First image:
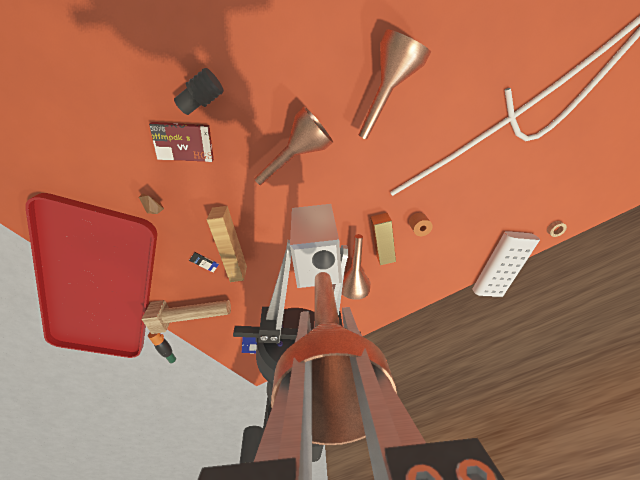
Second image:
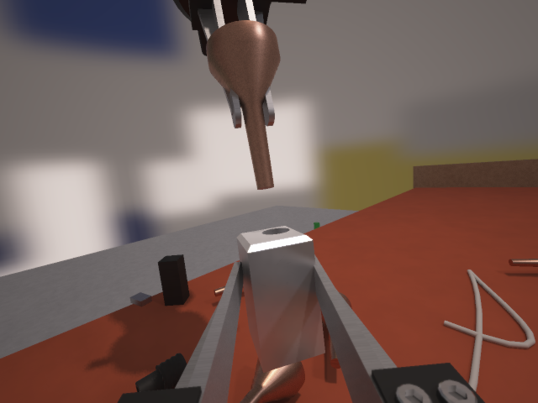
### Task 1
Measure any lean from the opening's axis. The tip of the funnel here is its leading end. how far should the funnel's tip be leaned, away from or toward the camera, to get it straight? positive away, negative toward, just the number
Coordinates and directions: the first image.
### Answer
-9°
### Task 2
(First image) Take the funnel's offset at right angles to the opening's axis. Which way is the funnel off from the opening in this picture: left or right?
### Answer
left
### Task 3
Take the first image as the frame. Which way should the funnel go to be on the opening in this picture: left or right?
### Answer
right
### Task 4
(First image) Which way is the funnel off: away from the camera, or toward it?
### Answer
toward
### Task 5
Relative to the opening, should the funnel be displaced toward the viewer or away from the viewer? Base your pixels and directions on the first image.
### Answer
Away from the viewer
